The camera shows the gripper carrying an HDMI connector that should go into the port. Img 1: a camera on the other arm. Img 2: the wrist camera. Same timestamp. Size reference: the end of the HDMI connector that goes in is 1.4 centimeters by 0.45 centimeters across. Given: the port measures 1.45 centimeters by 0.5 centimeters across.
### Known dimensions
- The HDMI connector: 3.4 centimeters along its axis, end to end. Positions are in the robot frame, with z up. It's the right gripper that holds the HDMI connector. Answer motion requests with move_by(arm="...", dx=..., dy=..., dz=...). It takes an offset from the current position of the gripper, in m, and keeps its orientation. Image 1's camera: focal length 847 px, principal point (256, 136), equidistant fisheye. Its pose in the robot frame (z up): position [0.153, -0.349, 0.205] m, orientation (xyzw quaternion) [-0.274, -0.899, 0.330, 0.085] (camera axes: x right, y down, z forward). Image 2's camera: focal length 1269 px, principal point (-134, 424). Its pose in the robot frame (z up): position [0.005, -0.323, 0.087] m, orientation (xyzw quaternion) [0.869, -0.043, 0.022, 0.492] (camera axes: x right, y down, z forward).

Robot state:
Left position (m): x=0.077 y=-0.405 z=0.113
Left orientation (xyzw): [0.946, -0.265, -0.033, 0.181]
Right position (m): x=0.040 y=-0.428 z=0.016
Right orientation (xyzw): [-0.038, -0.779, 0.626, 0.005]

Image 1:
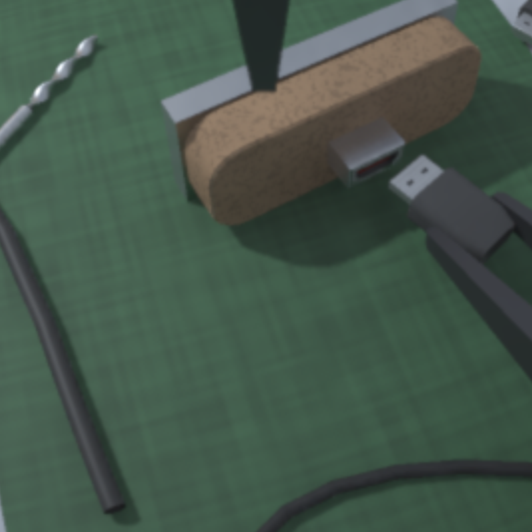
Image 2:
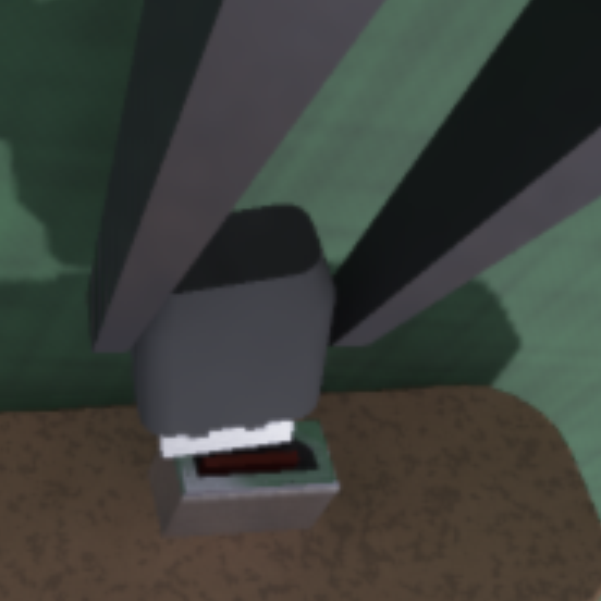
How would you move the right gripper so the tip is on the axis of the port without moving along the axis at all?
move_by(arm="right", dx=0.005, dy=0.000, dz=0.000)
